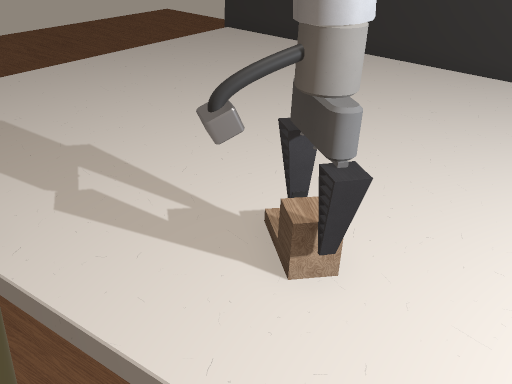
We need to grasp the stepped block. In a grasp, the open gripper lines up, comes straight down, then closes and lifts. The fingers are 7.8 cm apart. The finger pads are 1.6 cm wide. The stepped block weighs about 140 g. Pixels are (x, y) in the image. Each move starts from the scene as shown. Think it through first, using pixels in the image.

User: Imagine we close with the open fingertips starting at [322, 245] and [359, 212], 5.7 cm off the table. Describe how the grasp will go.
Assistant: Way in: clear.
The fingers overlap it by 1.0 cm from their tips.
They meet a corner or a slope.
That's too steep for friction to hold.
Answer: It slips out as the fingers close.

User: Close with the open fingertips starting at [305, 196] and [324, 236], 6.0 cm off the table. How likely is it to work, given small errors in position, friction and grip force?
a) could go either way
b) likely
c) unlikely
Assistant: Way in: clear.
The fingers overlap it by 0.6 cm from their tips.
Width at the pads: 5.0 cm
Once gripped, the pads press on it head-on.
Weight: about 140 g
Center of mass: [305, 234], 1.6 cm horizontally from the middle of where it's gripped
The pads can hold that.
Answer: b

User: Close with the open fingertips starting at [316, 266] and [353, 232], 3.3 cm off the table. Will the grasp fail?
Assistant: Way in: clear.
The fingers overlap it by 3.3 cm from their tips.
They meet a corner or a slope.
That's too steep for friction to hold.
Answer: Yes

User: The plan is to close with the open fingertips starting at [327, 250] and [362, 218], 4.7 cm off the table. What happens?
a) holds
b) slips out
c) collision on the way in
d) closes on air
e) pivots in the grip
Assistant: Way in: clear.
The fingers overlap it by 1.9 cm from their tips.
They meet a corner or a slope.
That's too steep for friction to hold.
Answer: b

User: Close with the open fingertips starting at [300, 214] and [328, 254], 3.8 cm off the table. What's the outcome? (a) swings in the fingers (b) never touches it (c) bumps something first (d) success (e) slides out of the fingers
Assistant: Way in: clear.
The fingers overlap it by 2.8 cm from their tips.
Width at the pads: 5.1 cm
Once gripped, the pads press on it about 5° from head-on.
Weight: about 140 g
Center of mass: [305, 234], 1.5 cm horizontally from the middle of where it's gripped
The pads can hold that.
Answer: d

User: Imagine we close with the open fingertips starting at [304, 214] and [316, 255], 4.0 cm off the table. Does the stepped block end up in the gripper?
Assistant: Way in: clear.
The fingers overlap it by 2.6 cm from their tips.
Width at the pads: 5.2 cm
Once gripped, the pads press on it about 5° from head-on.
Weight: about 140 g
Center of mass: [305, 234], 1.5 cm horizontally from the middle of where it's gripped
The pads can hold that.
Answer: Yes.

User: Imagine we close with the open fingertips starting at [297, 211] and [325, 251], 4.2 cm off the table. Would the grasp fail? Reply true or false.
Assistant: Way in: clear.
The fingers overlap it by 2.5 cm from their tips.
Width at the pads: 5.1 cm
Once gripped, the pads press on it about 5° from head-on.
Weight: about 140 g
Center of mass: [305, 234], 1.5 cm horizontally from the middle of where it's gripped
The pads can hold that.
Answer: false

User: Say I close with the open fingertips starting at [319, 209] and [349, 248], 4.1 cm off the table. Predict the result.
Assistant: Way in: clear.
The fingers overlap it by 2.6 cm from their tips.
Width at the pads: 5.0 cm
Once gripped, the pads press on it head-on.
Weight: about 140 g
Center of mass: [305, 234], 2.8 cm horizontally from the middle of where it's gripped
The pads can hold that.
Answer: It's held firmly, and lifts cleanly.
